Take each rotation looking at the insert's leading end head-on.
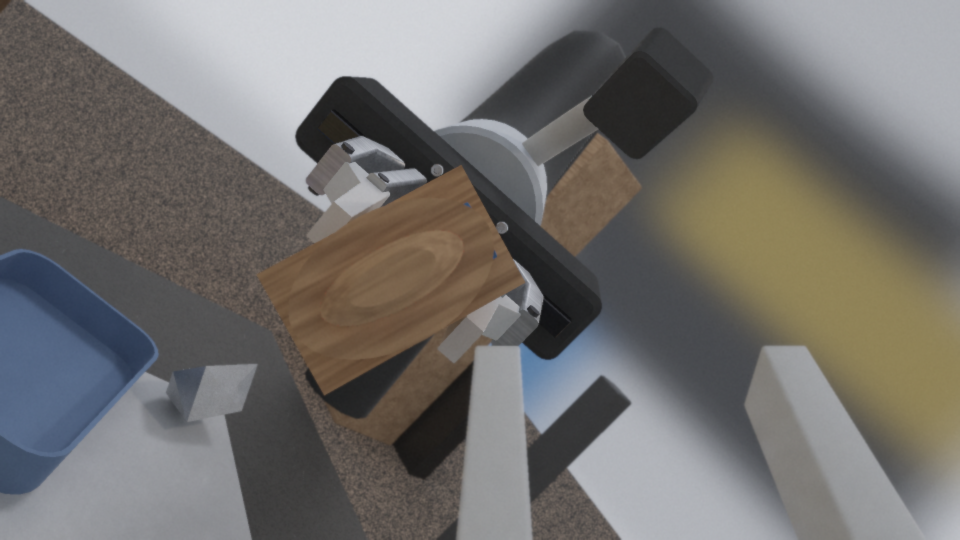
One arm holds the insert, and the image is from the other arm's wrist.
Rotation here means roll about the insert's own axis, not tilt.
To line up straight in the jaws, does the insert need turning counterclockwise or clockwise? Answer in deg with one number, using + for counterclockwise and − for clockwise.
20
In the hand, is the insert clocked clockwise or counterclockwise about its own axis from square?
Clockwise
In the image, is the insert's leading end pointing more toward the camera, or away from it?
Toward
